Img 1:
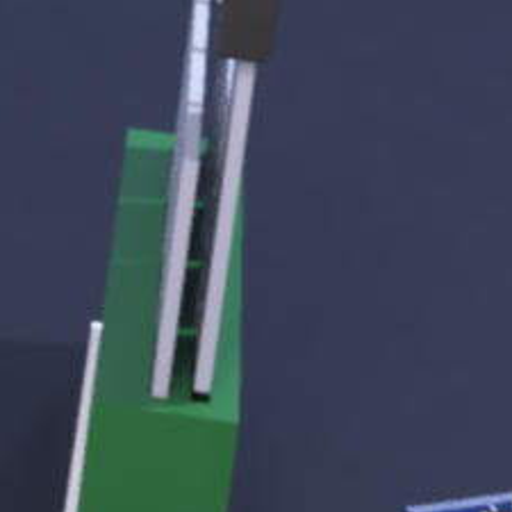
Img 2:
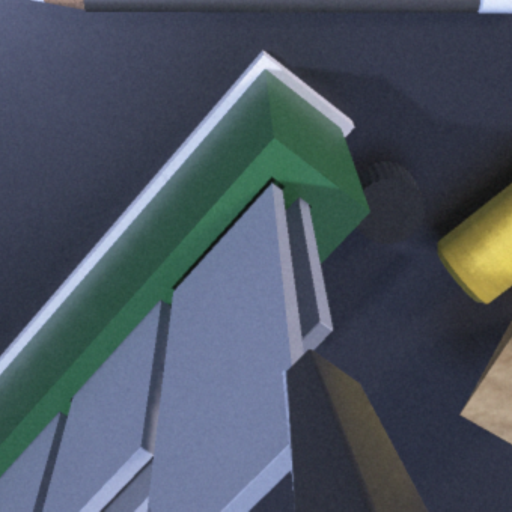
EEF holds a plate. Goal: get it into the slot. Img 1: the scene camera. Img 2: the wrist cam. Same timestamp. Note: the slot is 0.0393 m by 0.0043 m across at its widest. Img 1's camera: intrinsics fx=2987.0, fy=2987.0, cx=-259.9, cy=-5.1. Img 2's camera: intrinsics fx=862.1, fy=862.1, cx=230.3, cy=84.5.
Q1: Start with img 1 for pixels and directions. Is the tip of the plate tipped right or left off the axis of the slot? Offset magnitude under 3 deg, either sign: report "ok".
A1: ok

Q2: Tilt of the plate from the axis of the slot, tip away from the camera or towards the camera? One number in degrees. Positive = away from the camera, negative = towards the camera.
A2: 0
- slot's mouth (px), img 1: (201, 367)
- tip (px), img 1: (203, 358)
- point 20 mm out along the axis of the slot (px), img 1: (213, 280)
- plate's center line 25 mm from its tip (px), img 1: (218, 249)
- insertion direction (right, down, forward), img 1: [-0.09, 0.96, 0.27]
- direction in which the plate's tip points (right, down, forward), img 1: [-0.09, 0.96, 0.27]
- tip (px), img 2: (226, 242)
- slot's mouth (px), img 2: (227, 238)
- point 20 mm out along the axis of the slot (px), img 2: (226, 280)
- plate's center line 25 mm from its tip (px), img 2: (226, 297)
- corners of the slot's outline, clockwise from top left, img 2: (271, 176), (285, 186), (184, 297), (171, 287)
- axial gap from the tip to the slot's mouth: 2.1 mm
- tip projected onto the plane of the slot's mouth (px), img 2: (226, 238)
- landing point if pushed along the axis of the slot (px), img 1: (202, 367)

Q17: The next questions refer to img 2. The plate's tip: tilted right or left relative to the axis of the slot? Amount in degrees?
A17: 0 deg

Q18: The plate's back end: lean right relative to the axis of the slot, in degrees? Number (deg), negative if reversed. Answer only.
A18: 0
